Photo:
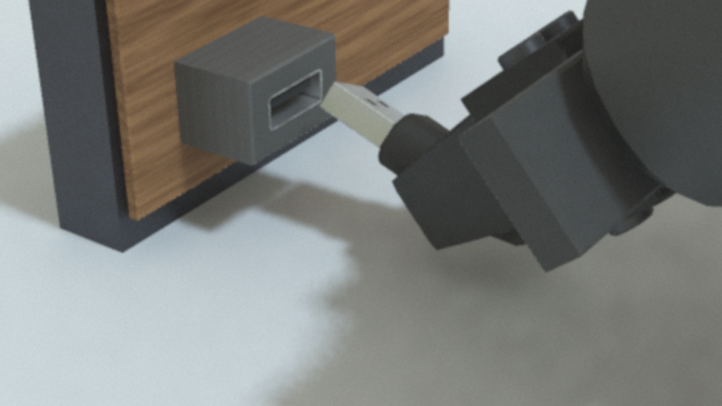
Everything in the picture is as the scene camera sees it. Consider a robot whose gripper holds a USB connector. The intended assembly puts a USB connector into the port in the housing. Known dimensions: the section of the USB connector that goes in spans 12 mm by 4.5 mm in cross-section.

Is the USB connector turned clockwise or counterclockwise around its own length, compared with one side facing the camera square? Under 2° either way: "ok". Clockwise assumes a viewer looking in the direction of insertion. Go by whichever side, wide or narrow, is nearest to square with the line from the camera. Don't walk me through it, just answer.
Counterclockwise

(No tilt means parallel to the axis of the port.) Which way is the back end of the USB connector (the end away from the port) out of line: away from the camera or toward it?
Away from the camera

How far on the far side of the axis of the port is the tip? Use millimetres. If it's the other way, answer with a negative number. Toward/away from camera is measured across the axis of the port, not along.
+4.9

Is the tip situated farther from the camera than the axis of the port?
Yes

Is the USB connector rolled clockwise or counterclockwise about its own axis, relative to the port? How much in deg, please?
Clockwise, 29°

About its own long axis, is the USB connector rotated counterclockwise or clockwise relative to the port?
Clockwise

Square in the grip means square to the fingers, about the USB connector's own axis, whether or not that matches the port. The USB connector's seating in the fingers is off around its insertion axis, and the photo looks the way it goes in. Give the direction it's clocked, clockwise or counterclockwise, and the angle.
clockwise, 29°

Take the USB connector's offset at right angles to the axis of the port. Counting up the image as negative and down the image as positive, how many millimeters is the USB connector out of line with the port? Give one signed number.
-2.3 mm

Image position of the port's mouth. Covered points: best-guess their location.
(295, 99)

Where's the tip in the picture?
(340, 96)

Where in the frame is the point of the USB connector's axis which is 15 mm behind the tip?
(417, 148)

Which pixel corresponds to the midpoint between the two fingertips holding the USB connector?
(444, 192)

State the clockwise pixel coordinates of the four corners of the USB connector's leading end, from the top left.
(333, 80), (362, 86), (347, 110), (317, 106)

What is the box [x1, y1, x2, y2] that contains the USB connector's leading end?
[317, 80, 362, 110]

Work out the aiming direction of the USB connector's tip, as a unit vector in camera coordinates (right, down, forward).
[-0.72, -0.59, 0.37]

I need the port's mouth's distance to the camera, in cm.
23.3 cm

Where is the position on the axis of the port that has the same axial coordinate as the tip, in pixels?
(319, 106)

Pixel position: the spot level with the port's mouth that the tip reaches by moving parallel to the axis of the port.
(317, 89)

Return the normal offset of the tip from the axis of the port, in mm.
5.4 mm
